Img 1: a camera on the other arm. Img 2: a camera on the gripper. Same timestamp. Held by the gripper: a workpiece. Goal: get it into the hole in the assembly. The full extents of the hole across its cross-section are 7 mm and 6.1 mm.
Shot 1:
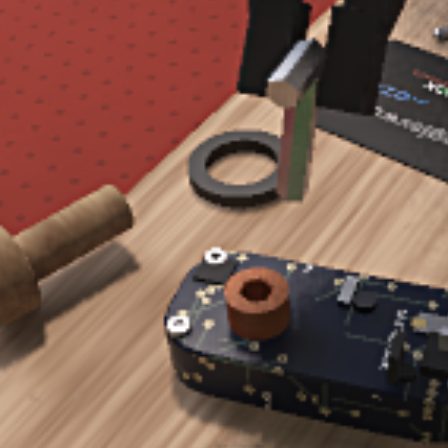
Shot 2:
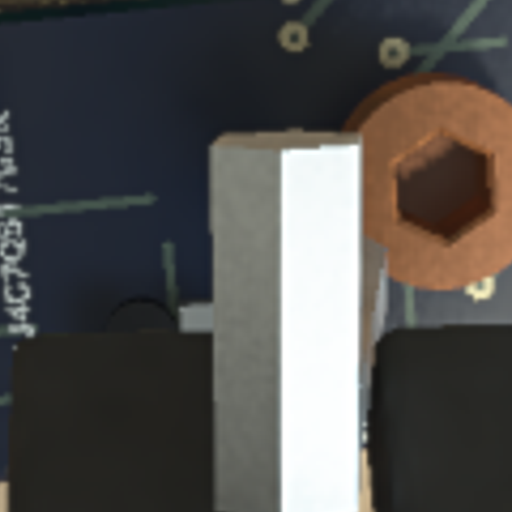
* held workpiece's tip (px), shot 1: (291, 193)
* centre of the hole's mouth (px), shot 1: (256, 289)
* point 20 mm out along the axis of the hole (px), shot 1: (250, 218)
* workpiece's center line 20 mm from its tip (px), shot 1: (301, 109)
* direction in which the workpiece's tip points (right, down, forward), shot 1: [-0.07, 0.74, 0.66]
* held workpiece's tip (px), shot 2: (336, 276)
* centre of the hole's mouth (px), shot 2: (443, 187)
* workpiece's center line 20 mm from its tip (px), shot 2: (308, 362)
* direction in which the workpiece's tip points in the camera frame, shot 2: [0.14, -0.29, 0.95]
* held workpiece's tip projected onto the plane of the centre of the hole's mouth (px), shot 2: (307, 199)
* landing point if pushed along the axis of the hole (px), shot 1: (297, 298)
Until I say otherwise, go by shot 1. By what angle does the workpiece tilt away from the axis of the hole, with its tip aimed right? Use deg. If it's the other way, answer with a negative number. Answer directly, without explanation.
-7
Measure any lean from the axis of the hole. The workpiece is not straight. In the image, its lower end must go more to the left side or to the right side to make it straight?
right
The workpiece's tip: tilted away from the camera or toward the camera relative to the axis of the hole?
away
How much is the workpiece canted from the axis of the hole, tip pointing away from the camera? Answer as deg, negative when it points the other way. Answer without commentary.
3
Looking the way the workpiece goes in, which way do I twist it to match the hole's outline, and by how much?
Counterclockwise, 5°
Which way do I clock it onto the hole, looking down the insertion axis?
Counterclockwise
